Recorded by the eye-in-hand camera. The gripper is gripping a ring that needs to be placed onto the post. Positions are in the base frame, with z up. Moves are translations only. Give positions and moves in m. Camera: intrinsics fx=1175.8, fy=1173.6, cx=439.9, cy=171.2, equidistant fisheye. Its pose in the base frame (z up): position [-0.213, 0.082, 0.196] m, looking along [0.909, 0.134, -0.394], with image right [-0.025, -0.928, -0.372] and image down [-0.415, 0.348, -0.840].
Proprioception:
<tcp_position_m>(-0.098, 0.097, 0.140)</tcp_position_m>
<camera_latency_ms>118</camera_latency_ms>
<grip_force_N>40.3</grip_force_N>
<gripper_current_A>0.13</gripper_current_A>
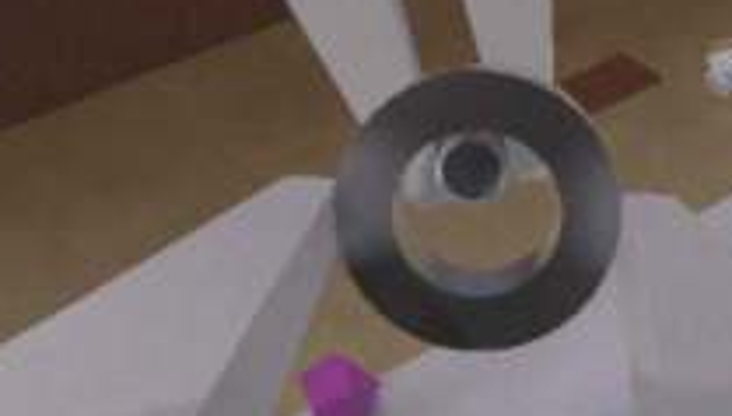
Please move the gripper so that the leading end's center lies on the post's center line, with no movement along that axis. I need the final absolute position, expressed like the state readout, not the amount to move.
(-0.098, 0.098, 0.141)

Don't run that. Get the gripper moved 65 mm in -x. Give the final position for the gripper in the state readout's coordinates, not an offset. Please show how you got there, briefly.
Now at (-0.098, 0.097, 0.140)
Move by (-0.065, 0.000, 0.000)
x: -0.098 - 0.065 = -0.163
y: 0.097 + 0.000 = 0.097
z: 0.140 + 0.000 = 0.140
Answer: (-0.163, 0.097, 0.140)
